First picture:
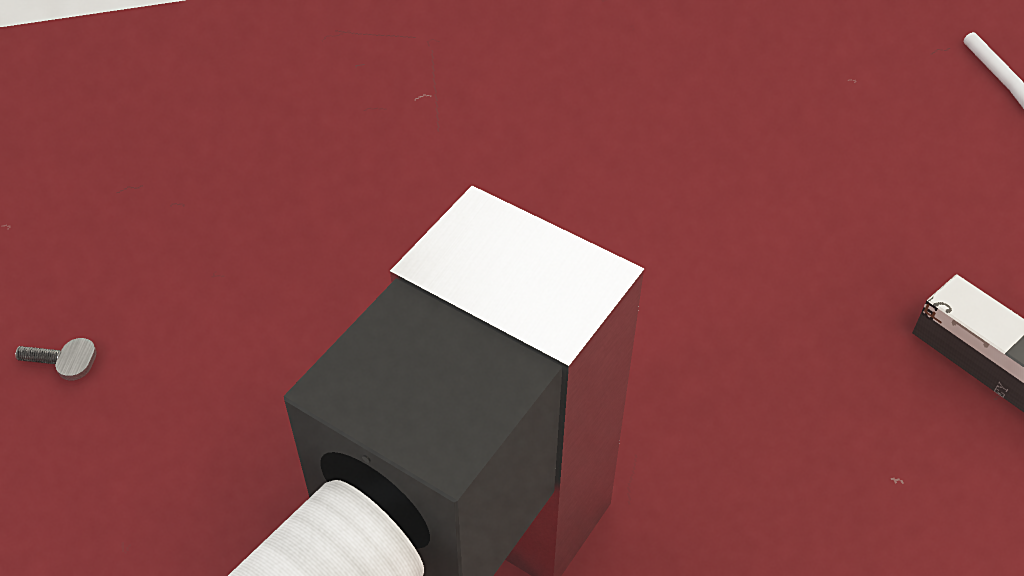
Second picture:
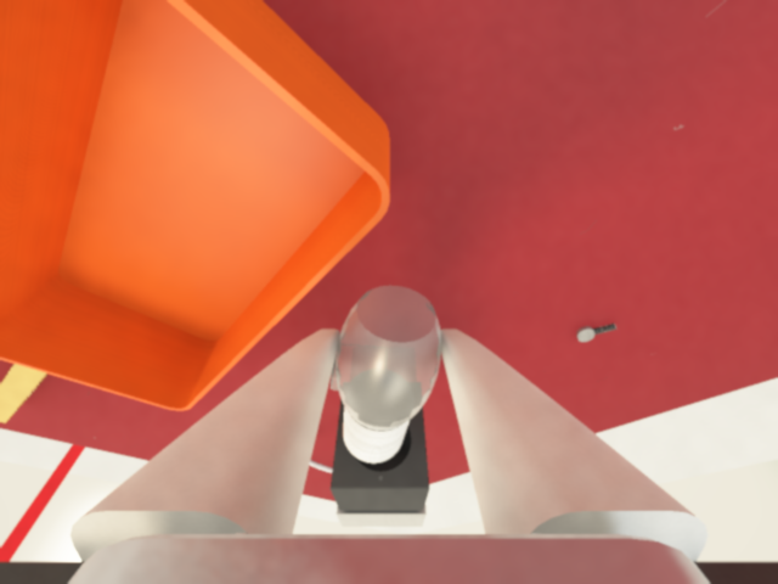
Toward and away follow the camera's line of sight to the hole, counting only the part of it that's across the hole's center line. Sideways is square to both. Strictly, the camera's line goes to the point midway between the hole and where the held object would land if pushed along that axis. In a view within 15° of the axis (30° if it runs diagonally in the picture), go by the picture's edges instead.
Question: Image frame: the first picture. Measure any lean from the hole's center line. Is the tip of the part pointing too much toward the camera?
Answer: Yes

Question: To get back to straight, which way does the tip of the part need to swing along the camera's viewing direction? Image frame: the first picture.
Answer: Away from the camera

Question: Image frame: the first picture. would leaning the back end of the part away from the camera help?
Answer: no

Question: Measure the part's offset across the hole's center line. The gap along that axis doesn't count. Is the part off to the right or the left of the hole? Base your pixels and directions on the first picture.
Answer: It's off to the right.

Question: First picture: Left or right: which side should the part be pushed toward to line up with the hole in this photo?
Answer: left

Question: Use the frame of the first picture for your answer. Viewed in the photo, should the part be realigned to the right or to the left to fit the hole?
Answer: Left

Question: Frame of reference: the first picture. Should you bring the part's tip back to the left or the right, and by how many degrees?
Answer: The left, 6°

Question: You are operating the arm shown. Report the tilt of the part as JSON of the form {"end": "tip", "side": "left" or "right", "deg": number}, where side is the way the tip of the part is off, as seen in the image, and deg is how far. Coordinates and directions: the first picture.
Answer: {"end": "tip", "side": "right", "deg": 6}
